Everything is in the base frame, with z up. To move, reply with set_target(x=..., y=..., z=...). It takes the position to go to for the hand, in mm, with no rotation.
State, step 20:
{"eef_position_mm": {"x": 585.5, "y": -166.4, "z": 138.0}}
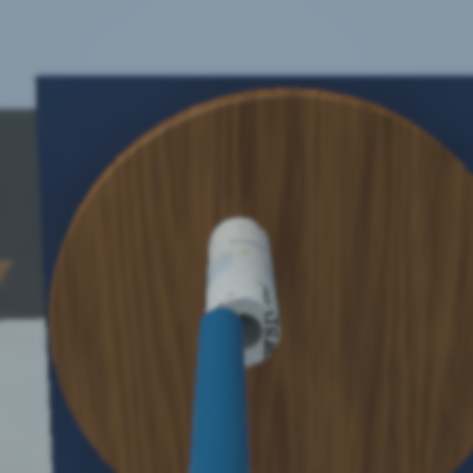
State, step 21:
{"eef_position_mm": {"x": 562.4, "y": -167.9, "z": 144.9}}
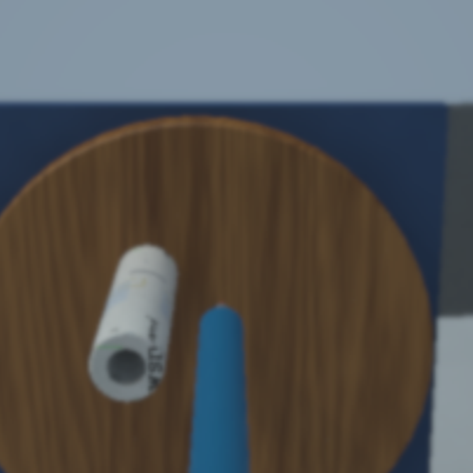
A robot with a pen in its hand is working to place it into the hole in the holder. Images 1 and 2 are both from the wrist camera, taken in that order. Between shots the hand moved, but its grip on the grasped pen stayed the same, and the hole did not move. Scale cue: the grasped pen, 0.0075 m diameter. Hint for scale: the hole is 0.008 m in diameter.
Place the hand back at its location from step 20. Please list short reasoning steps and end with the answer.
Now at {"x": 562.4, "y": -167.9, "z": 144.9}
Move by {"x": 23.1, "y": 1.5, "z": -6.9}
x: 562.4 + 23.1 = 585.5
y: -167.9 + 1.5 = -166.4
z: 144.9 - 6.9 = 138.0
Answer: set_target(x=585.5, y=-166.4, z=138.0)
